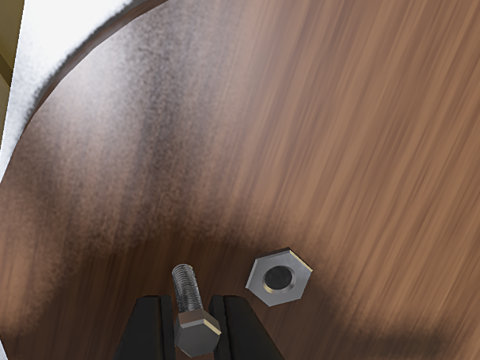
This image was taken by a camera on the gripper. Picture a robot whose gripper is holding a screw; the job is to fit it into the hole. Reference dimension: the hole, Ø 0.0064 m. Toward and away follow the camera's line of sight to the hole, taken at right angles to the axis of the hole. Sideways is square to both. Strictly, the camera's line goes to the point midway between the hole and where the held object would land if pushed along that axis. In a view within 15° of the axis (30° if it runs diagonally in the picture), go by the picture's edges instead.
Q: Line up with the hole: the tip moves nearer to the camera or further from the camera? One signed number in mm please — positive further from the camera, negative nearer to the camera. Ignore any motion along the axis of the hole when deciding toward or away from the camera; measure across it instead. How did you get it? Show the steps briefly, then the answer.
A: Tip at (183, 272), hole at (279, 280)
Gap along the axis ≈ 3.8 mm
Pushed straight in, it lands at (181, 263)
Its miss has a component of 46.3 px nearer to the camera
Scale that way ≈ 3.73 px/mm
Offset = 46.3 / 3.73 = 12.4 mm
=> 12.4
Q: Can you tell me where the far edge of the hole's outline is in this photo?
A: (282, 291)
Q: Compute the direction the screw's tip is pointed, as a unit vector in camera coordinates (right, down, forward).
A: [0.00, -0.35, 0.94]
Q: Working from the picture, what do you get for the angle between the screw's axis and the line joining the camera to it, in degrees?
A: 34 degrees
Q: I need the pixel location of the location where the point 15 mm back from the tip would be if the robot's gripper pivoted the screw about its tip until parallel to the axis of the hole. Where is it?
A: (192, 315)
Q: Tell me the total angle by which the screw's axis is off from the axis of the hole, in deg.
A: 0 degrees
